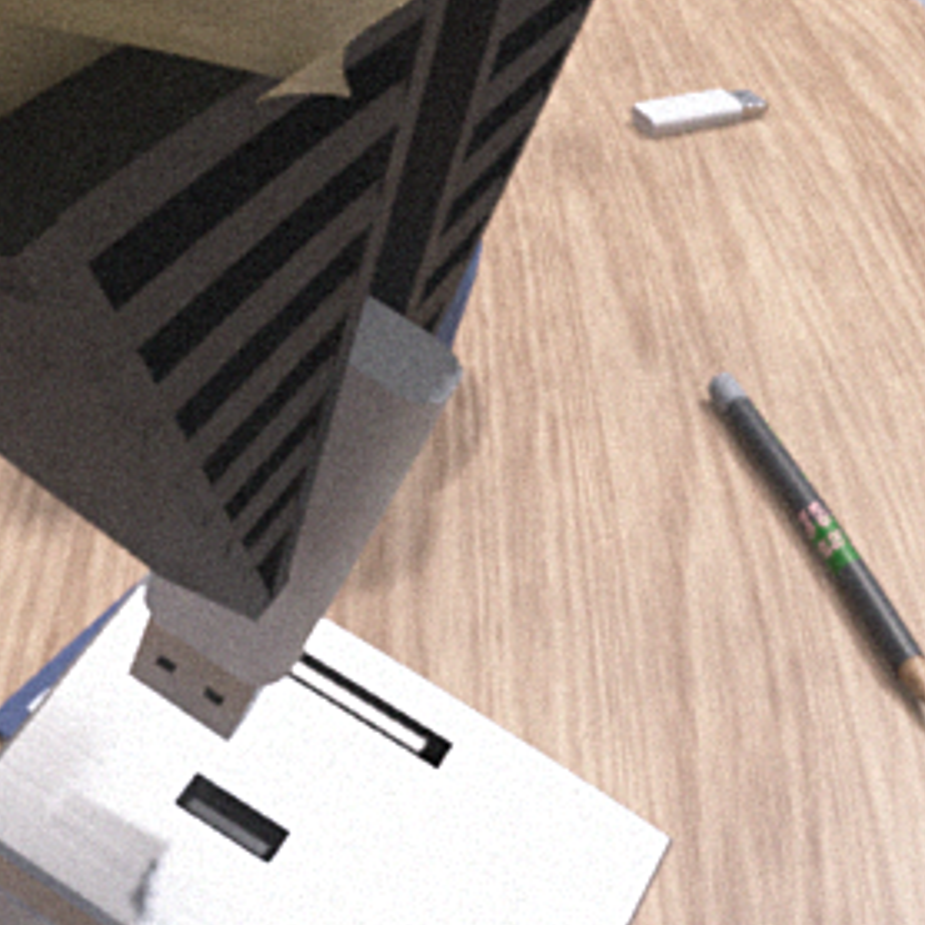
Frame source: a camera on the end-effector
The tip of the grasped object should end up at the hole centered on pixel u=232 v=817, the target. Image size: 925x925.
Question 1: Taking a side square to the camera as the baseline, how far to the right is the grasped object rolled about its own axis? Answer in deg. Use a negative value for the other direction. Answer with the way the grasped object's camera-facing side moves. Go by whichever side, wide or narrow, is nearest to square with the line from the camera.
-12

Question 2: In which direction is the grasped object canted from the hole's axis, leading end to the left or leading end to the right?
left

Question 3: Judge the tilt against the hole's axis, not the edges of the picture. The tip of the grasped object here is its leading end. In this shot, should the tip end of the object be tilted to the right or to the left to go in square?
It should be tilted to the right.

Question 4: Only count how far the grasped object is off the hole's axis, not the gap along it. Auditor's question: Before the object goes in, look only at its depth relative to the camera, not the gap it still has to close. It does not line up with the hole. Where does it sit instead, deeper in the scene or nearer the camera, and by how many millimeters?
Deeper in the scene, 5.1 mm

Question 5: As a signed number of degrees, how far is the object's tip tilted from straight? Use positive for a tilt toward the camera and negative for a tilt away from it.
+5°

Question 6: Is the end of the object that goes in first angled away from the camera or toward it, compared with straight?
toward

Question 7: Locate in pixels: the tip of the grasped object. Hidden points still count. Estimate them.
(188, 695)

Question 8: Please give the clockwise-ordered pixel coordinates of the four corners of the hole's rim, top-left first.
(196, 768), (294, 831), (269, 867), (170, 803)

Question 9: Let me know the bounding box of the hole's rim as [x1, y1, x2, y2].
[170, 768, 294, 867]

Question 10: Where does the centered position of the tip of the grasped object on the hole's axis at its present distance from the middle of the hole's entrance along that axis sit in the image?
(248, 755)

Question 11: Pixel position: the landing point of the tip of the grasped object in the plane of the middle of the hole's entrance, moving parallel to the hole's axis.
(179, 763)
